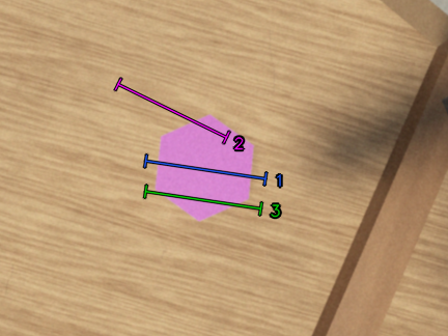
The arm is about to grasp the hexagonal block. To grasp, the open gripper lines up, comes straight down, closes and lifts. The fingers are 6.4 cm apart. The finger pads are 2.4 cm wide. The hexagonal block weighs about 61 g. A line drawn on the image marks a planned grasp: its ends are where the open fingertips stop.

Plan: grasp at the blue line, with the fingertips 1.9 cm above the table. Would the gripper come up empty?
No.
